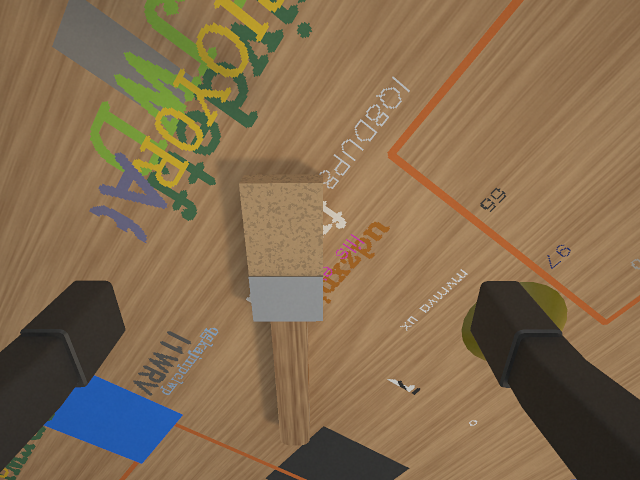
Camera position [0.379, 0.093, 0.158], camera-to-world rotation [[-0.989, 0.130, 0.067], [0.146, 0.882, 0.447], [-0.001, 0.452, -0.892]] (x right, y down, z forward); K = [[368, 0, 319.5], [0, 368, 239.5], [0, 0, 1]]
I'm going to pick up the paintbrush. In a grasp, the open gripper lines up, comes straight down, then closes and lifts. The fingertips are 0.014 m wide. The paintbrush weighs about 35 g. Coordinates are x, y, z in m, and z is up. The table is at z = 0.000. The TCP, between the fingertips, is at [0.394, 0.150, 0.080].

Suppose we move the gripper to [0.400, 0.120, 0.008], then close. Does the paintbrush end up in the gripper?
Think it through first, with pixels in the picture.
Open fingertips: [163, 138] and [396, 139]
Their height above the table: 0.008 m
Way in: clear.
Between the pads: nothing. They close 0.010 m to the side of it.
Answer: No.
